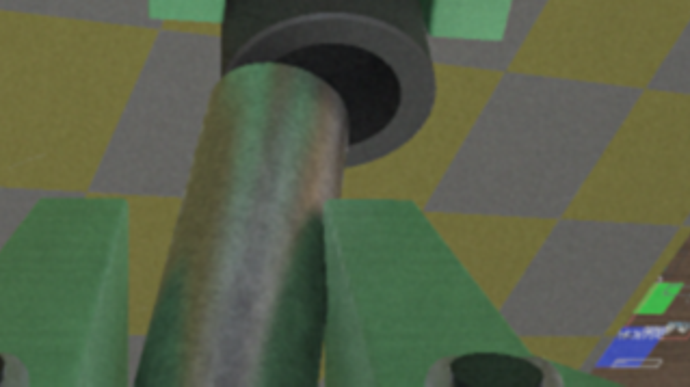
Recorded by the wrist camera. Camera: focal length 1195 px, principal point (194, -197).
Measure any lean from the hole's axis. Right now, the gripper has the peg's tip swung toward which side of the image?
Right
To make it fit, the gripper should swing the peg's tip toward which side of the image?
Left
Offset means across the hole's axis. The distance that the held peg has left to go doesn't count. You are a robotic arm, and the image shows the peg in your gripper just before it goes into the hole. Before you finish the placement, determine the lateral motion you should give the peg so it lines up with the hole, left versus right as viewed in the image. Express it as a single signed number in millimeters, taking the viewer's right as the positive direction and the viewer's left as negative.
+5.1 mm
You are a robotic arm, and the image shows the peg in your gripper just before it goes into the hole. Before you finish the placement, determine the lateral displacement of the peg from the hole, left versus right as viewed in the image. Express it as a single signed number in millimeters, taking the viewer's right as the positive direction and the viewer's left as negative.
-5.1 mm
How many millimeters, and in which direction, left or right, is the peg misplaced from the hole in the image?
5.1 mm, left
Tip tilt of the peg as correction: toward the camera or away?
As correction, the tip should be tilted 2° toward the camera.
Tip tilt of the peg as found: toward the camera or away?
As found, the tip is tilted 2° away from the camera.
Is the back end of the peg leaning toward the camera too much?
Yes
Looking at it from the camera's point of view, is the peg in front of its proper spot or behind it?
front
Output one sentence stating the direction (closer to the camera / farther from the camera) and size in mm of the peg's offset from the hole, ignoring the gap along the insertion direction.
The peg is 0.7 mm closer to the camera.
